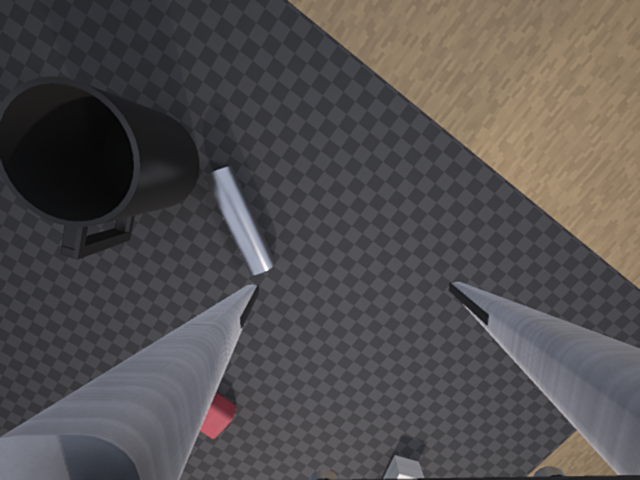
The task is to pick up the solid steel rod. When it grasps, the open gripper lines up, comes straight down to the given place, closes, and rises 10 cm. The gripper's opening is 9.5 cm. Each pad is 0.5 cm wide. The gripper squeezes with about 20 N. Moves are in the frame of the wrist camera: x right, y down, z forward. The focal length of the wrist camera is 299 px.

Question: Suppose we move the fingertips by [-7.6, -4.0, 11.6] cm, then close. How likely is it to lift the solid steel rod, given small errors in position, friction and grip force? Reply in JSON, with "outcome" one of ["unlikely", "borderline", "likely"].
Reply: {"outcome": "borderline"}

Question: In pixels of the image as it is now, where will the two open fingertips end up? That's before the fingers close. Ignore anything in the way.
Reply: [200, 222] and [307, 221]

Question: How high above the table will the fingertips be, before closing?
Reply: 1.9 cm

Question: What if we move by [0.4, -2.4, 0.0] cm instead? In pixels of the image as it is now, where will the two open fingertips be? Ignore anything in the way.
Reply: [267, 241] and [457, 238]

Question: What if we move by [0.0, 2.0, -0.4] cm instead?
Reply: [257, 331] and [452, 328]

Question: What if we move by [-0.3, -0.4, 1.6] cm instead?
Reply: [258, 276] and [430, 274]

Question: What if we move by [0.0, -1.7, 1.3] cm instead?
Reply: [263, 253] and [438, 251]

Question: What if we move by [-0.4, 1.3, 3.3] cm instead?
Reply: [263, 301] and [418, 299]

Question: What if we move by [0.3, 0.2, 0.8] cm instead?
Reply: [267, 289] and [447, 287]

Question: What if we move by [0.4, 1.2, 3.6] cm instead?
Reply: [277, 298] and [430, 296]

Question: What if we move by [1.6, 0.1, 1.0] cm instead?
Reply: [293, 288] and [471, 286]
